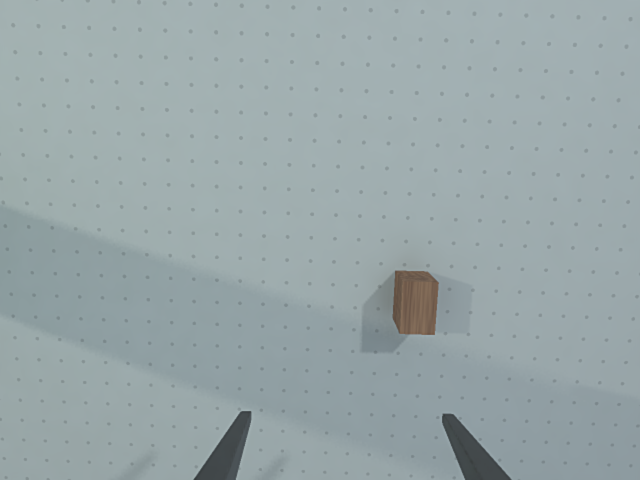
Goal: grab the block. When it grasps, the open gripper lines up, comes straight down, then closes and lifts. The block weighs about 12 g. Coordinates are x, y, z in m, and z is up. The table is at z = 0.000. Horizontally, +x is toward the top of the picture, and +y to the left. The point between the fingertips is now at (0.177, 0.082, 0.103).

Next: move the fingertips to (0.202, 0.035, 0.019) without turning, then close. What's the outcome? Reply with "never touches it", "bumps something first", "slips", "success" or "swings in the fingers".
success

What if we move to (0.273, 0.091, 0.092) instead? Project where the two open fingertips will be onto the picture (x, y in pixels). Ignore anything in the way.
(230, 195) and (425, 196)

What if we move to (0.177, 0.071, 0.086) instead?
(281, 395) and (456, 397)

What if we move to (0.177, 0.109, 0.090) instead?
(200, 399) and (377, 401)

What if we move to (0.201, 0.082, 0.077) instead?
(259, 339) and (429, 340)

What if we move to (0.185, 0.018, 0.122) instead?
(405, 424) and (621, 427)

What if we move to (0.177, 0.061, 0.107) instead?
(299, 420) and (494, 423)

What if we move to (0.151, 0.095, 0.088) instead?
(233, 444) and (405, 447)

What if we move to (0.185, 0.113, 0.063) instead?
(207, 356) and (363, 358)
